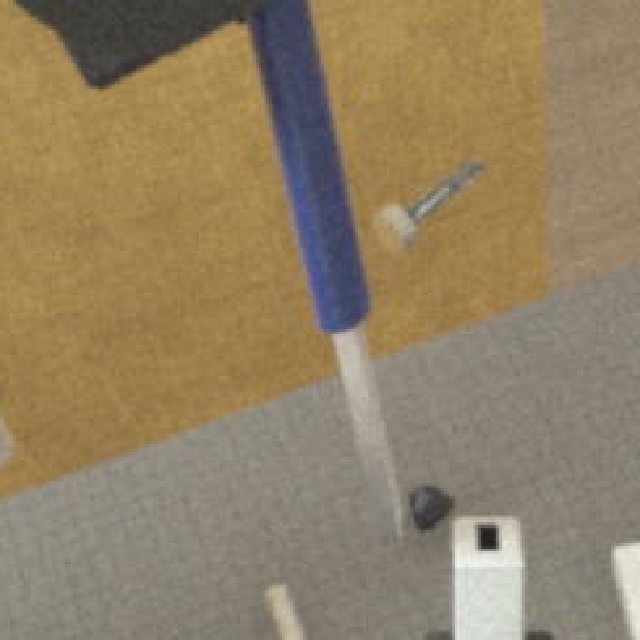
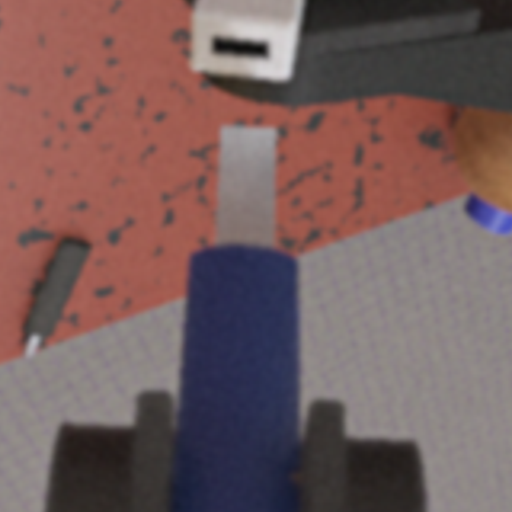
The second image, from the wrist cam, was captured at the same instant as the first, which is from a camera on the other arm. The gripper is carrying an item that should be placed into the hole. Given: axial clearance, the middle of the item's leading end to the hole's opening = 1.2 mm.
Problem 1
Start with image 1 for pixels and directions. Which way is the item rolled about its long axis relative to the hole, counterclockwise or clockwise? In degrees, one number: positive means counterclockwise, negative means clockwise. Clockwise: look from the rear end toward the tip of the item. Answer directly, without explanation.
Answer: 0
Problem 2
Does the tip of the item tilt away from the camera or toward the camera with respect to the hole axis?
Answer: away
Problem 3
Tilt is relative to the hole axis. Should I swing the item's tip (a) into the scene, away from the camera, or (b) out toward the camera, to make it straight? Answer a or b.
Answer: b
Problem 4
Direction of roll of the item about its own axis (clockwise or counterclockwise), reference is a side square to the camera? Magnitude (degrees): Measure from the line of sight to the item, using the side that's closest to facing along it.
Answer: 8° clockwise
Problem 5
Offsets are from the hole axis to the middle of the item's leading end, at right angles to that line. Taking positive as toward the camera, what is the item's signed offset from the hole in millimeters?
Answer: +1.0 mm
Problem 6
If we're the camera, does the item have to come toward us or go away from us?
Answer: away from us
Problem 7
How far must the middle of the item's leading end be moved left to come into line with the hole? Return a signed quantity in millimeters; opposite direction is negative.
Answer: -6.4
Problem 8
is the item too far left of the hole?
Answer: yes
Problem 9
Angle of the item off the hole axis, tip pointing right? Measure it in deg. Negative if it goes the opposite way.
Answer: 9
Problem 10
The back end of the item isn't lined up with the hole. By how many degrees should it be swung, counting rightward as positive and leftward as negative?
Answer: +9°
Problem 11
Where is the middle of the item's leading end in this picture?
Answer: (392, 528)
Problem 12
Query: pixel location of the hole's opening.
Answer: (487, 537)
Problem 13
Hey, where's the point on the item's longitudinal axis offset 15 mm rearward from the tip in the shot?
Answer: (343, 307)
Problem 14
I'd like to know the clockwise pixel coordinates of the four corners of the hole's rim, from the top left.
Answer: (475, 524), (497, 523), (500, 551), (477, 551)
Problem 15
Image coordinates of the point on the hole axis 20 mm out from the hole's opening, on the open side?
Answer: (489, 227)
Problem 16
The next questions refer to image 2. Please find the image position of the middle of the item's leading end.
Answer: (248, 134)
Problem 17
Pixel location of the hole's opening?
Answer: (241, 47)
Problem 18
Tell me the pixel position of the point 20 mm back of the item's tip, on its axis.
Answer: (242, 313)
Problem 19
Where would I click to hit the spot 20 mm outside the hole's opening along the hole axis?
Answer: (208, 179)
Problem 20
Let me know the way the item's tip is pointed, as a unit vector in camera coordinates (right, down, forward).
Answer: [0.02, -0.74, 0.67]
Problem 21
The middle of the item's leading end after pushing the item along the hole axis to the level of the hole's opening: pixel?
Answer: (249, 126)
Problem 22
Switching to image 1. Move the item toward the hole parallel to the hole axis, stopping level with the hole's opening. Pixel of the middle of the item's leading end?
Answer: (392, 545)
